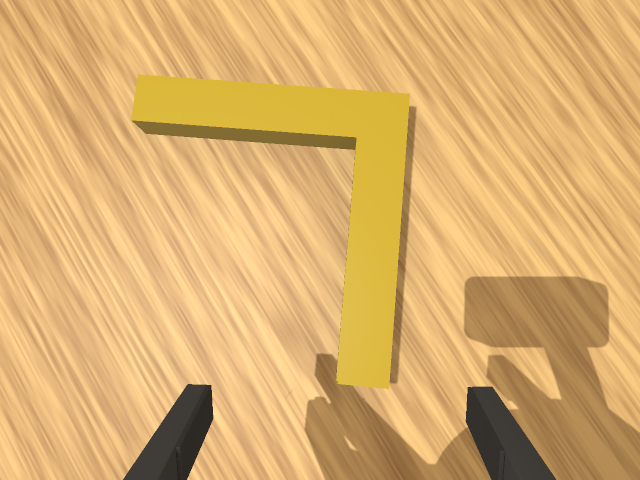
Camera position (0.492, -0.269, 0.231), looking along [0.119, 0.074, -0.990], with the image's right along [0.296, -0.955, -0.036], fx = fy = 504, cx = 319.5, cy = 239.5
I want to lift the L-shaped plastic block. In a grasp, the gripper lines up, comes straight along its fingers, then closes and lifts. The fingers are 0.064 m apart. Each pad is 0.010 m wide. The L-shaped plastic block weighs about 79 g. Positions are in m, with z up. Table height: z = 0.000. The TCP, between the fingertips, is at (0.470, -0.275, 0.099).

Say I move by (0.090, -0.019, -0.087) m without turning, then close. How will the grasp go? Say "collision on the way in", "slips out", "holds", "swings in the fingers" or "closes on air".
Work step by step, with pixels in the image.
Open fingertips: (367, 178) and (512, 177)
Their height above the table: 0.012 m
Way in: a finger hits the L-shaped plastic block at (364, 191).
Answer: collision on the way in

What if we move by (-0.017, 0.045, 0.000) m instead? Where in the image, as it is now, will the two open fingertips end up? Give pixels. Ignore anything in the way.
(28, 411) and (276, 413)

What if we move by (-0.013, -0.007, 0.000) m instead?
(221, 460) and (479, 464)

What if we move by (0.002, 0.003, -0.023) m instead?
(224, 379) and (439, 381)
